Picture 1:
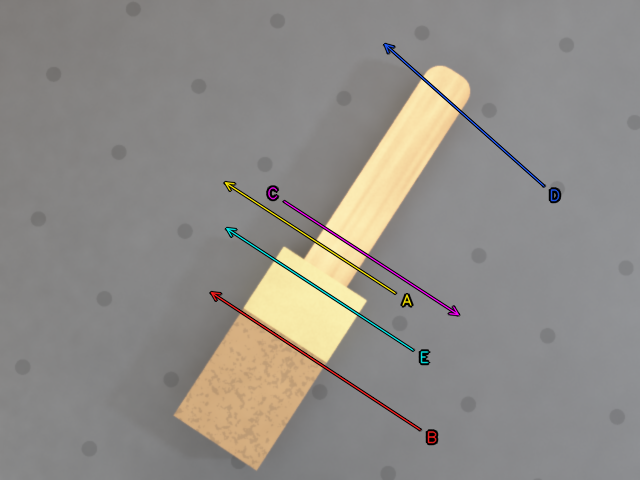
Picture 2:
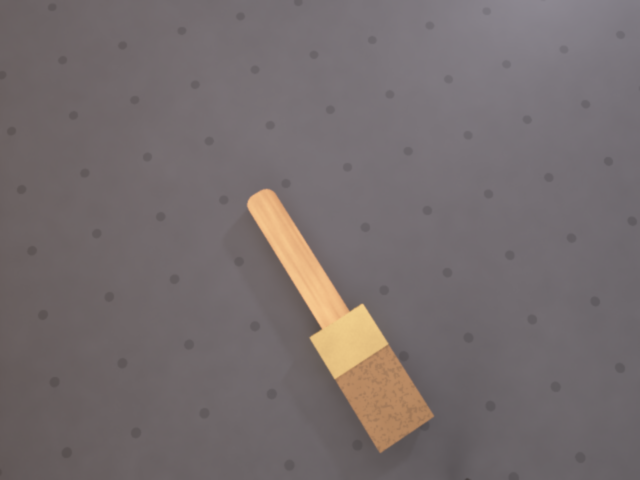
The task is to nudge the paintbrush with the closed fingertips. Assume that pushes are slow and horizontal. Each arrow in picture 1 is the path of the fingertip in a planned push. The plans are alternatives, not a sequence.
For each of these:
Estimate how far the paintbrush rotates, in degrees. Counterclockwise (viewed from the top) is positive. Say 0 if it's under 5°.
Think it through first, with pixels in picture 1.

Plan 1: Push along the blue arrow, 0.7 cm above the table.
Center of mass: [321, 278]
Path: [543, 186] to [385, 44]
Looking along the push, its line passes 8.0 cm right of the center of mass.
Pushing on the right turns it counterclockwise.
Answer: 21

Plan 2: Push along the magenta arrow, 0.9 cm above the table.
Center of mass: [321, 278]
Path: [284, 201] to [458, 314]
Looking along the push, its line passes 1.6 cm left of the center of mass.
Pushing on the left turns it clockwise.
Answer: -44

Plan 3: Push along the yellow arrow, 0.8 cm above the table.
Center of mass: [321, 278]
Path: [395, 293] to [225, 182]
Looking along the push, its line passes 1.0 cm right of the center of mass.
Pushing on the right turns it counterclockwise.
Answer: 44
